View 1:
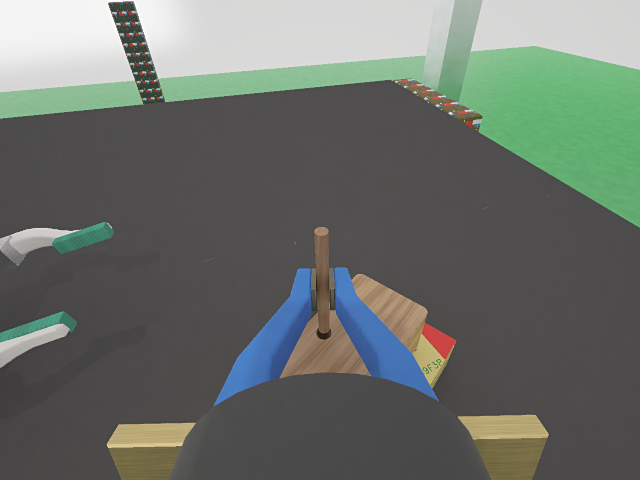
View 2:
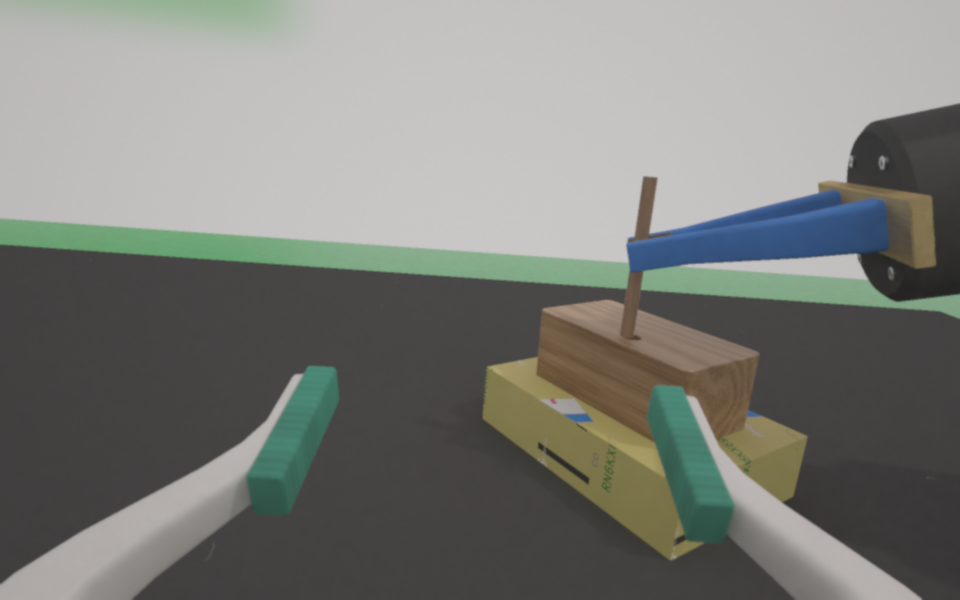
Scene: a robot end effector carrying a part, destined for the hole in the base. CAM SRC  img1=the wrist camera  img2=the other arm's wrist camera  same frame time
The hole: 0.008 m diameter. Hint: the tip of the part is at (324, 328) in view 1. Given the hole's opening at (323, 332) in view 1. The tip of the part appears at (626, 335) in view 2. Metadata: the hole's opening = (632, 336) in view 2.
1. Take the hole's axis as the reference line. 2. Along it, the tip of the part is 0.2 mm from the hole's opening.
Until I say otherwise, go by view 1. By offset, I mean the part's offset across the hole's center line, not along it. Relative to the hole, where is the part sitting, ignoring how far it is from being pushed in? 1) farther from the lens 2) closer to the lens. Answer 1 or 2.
1
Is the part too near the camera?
No
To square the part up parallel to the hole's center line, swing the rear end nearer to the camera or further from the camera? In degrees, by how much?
0 degrees
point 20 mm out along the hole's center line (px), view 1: (323, 310)
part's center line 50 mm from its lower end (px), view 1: (322, 266)
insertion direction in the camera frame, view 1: [0.02, 0.77, 0.64]
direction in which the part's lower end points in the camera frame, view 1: [0.02, 0.76, 0.64]
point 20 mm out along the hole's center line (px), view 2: (638, 294)
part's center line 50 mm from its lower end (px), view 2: (643, 226)
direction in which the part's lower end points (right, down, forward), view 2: [-0.07, 0.96, 0.27]
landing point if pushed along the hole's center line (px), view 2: (626, 335)
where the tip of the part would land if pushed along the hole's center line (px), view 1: (324, 328)
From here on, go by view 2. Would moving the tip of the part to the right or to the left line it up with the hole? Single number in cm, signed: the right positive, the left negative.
0.26
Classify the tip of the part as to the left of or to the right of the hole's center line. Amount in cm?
left, 0.26 cm
